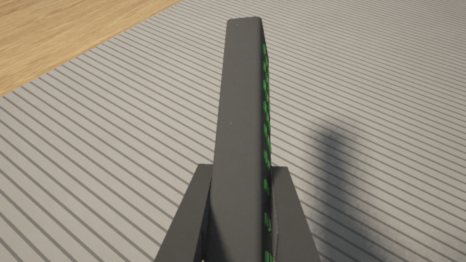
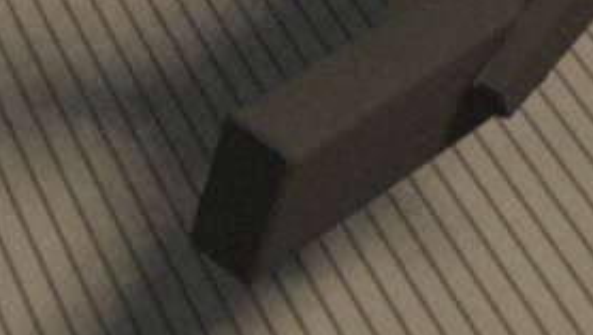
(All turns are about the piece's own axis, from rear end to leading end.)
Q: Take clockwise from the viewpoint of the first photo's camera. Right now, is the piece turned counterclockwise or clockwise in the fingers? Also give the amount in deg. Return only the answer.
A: 11 deg counterclockwise

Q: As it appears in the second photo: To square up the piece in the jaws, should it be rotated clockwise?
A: No

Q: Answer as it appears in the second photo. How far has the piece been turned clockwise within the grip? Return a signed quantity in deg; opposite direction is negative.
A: 11

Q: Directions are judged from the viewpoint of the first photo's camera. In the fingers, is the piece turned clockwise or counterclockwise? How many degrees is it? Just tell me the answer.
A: 11 deg counterclockwise
